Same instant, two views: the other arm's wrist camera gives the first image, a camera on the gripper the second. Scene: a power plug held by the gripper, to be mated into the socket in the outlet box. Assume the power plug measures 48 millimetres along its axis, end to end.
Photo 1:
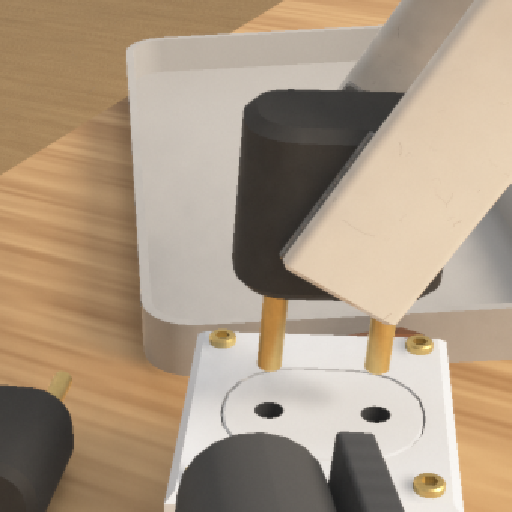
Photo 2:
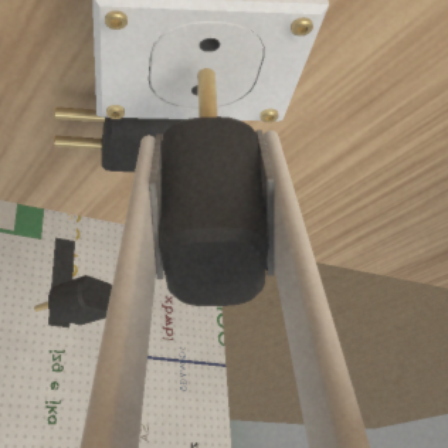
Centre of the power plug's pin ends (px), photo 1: (322, 368)
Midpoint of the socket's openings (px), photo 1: (322, 412)
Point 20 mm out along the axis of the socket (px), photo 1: (324, 316)
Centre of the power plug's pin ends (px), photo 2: (207, 98)
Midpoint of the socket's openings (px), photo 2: (205, 68)
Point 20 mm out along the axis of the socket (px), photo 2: (209, 133)
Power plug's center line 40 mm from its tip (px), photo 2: (213, 241)
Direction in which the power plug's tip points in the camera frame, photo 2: [0.00, -0.78, 0.62]
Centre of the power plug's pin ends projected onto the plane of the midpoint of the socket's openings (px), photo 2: (205, 69)
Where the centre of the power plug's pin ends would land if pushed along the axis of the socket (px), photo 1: (321, 412)
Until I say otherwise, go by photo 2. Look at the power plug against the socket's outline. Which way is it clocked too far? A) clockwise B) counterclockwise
B
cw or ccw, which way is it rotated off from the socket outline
ccw
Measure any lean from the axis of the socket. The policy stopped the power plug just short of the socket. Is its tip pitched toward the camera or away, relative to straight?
Its tip is pitched away from the camera.
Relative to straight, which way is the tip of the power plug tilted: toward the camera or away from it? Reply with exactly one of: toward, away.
away
